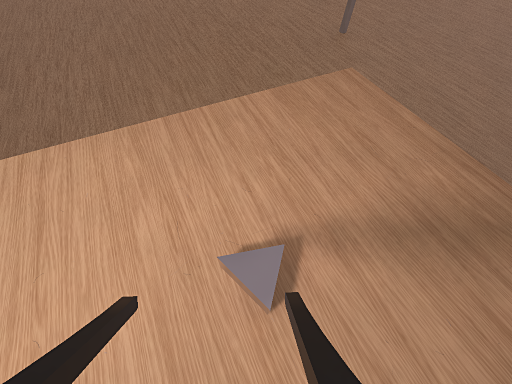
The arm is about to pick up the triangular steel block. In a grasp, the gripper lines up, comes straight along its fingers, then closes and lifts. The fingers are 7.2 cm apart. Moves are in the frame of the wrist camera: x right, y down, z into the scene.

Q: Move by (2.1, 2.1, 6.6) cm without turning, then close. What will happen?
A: The fingers miss it, and close on air.
